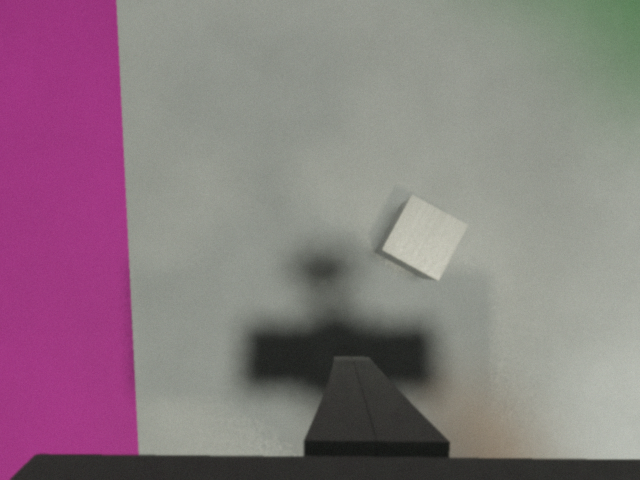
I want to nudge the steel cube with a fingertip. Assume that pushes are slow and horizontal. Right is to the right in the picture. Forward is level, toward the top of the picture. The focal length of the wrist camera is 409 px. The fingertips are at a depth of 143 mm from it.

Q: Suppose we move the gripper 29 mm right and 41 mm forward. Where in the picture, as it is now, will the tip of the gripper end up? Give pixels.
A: (431, 247)

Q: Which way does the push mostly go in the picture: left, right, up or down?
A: up

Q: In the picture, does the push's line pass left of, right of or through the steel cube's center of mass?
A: Right of it

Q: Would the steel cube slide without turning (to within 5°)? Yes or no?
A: No

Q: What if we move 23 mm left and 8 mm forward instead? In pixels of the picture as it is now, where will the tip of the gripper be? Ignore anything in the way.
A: (286, 340)

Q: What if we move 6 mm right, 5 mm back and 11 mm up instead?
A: (373, 389)
